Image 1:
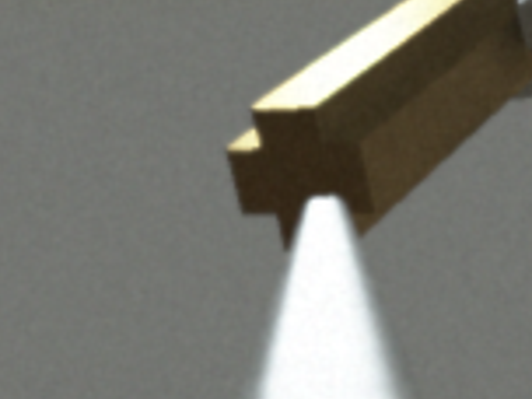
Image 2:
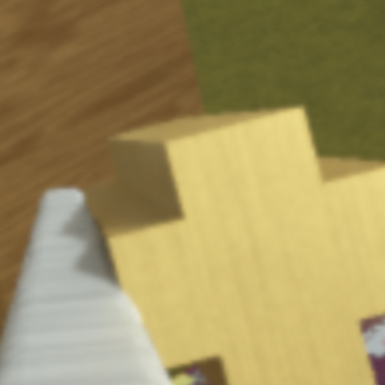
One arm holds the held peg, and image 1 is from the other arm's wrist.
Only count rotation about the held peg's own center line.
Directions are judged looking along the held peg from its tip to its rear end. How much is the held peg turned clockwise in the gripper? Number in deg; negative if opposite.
10
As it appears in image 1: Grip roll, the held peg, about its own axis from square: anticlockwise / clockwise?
Clockwise
